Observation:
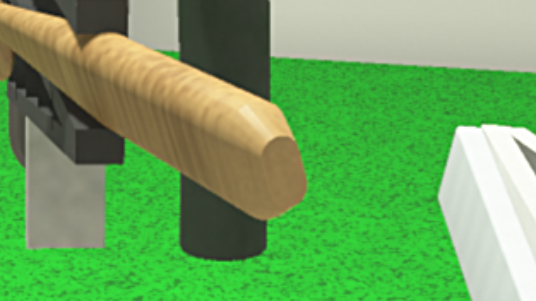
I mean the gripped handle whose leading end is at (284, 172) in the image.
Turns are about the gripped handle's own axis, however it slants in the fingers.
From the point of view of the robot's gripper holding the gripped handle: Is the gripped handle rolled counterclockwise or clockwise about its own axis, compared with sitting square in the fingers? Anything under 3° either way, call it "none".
Clockwise

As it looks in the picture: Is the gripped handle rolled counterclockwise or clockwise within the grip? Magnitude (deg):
19° counterclockwise

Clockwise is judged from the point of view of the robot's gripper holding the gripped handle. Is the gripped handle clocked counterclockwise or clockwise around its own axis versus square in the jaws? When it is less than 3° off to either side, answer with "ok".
Clockwise

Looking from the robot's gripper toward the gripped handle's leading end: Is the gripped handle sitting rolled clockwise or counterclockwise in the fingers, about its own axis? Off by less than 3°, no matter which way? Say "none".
Clockwise
